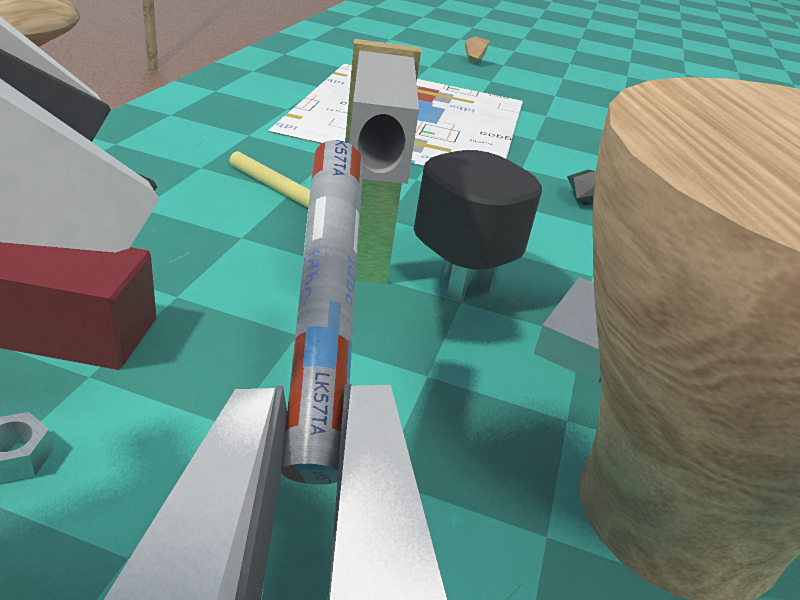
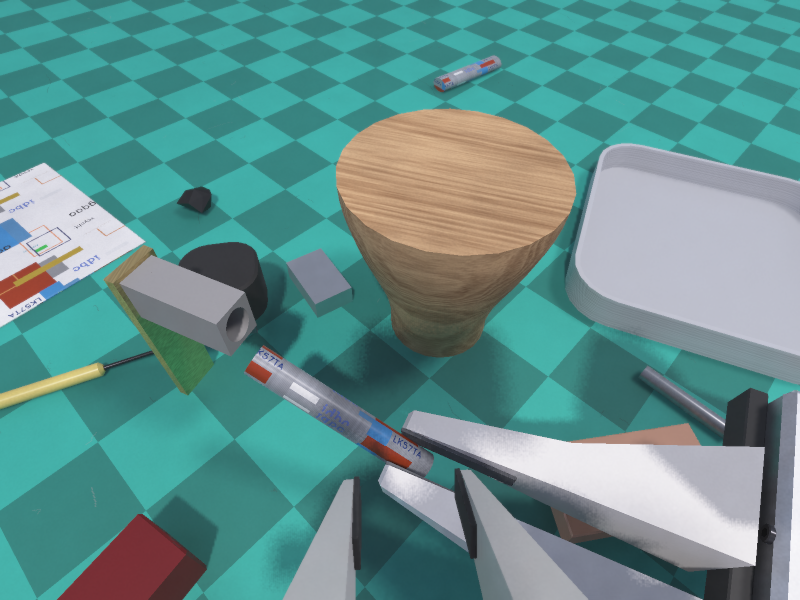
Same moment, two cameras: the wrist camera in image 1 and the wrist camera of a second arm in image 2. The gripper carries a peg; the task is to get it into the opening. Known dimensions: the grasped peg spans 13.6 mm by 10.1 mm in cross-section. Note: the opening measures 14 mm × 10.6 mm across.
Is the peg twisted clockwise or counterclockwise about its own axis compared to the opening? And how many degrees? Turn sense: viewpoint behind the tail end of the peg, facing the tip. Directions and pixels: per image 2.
counterclockwise, 9 degrees

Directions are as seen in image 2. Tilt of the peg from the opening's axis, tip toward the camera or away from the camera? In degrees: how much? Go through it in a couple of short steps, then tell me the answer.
If it were straight, the peg would be seen about 62° from end-on
It's seen about 87° from end-on
Its tail end leans 87 - 62 = 25° away from the camera, so its tip points toward the camera
Answer: toward, 25 degrees

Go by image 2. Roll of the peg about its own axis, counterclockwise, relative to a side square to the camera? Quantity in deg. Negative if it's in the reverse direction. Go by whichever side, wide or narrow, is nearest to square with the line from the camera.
-12

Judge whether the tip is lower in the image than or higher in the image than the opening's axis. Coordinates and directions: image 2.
lower

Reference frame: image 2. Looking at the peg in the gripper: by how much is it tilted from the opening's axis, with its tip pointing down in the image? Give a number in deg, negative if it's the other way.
-10

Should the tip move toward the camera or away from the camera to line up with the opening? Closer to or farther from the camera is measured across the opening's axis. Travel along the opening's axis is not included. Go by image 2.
away
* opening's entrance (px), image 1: (381, 144)
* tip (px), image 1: (338, 162)
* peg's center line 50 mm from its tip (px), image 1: (319, 391)
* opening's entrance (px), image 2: (237, 324)
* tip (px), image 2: (253, 359)
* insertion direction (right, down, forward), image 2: [-0.91, -0.33, 0.24]
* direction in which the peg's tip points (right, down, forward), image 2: [-0.81, -0.56, -0.14]
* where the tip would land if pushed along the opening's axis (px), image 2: (220, 344)
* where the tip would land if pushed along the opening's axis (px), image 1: (341, 138)

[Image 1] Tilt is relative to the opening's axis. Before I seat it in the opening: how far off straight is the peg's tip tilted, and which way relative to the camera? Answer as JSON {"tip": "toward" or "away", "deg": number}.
{"tip": "toward", "deg": 26}
